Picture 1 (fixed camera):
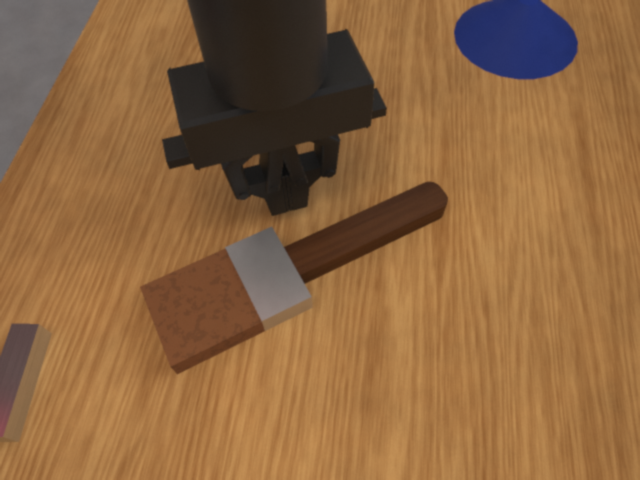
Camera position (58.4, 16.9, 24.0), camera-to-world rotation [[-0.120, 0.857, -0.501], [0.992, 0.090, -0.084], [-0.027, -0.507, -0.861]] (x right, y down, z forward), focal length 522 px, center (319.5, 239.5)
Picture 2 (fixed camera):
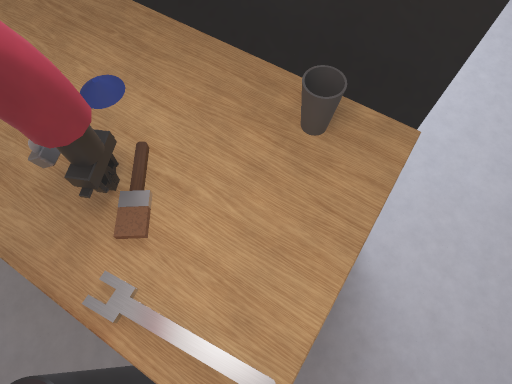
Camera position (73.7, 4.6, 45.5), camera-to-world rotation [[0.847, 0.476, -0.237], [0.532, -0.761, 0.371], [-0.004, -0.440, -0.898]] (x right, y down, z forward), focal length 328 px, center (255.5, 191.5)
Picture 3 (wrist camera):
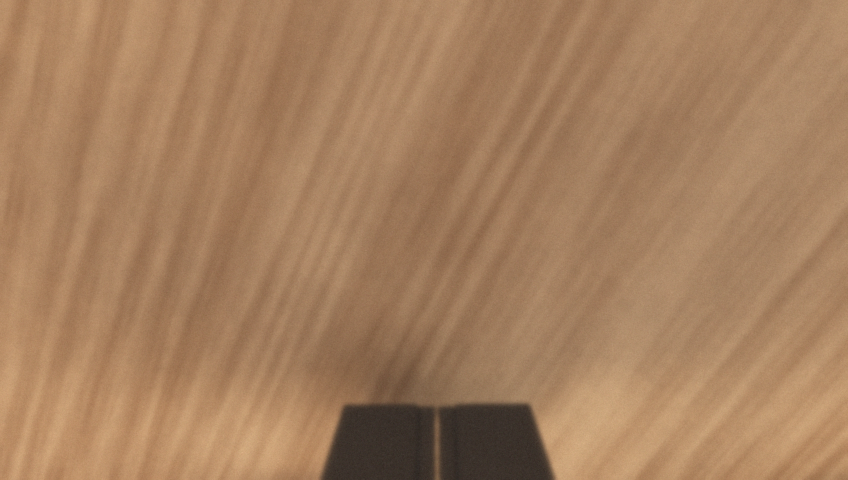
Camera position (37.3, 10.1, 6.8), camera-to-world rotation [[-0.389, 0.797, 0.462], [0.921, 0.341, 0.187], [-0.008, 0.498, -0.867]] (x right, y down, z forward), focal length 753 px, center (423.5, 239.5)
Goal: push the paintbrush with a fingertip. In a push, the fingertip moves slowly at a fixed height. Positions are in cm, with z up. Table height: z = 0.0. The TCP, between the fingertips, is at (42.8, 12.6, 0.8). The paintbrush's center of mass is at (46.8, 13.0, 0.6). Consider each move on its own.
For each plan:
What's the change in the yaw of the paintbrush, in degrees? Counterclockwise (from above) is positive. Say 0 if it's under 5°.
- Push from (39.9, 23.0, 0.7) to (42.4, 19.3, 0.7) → 0
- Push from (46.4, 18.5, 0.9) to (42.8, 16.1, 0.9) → 22
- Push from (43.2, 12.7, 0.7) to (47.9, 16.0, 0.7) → -33
